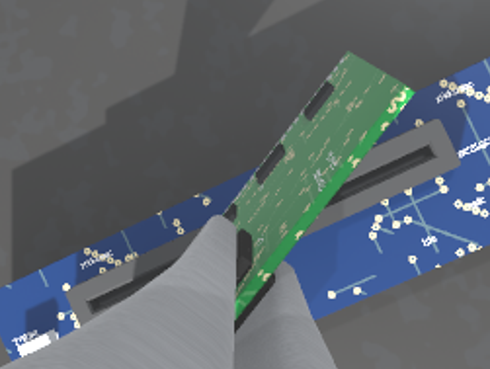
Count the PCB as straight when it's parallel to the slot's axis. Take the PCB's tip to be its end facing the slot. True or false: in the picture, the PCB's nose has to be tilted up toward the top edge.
False

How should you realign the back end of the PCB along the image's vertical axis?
Tilt it up

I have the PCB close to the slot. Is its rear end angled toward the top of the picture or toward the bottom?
Bottom

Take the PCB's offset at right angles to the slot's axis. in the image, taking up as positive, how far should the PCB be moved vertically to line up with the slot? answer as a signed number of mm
-5 mm

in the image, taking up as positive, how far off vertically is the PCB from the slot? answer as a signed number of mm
+5 mm

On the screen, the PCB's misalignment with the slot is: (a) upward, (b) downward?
(a) upward

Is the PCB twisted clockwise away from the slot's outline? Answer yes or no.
No

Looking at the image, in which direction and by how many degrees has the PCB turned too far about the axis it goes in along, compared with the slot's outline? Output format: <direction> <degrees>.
counterclockwise 27

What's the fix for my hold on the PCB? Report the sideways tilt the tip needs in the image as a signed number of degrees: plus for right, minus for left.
7°

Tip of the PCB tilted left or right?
Left

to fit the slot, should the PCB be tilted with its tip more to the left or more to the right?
right

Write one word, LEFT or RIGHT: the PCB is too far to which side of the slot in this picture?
LEFT
